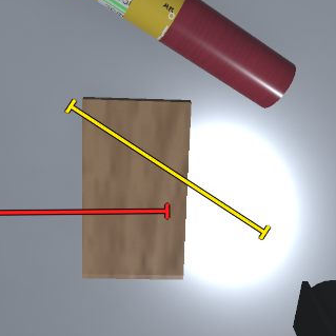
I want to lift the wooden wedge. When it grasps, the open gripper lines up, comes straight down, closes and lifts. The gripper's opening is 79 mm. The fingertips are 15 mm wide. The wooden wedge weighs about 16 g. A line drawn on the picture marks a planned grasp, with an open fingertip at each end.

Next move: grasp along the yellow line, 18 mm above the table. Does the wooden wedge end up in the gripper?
No
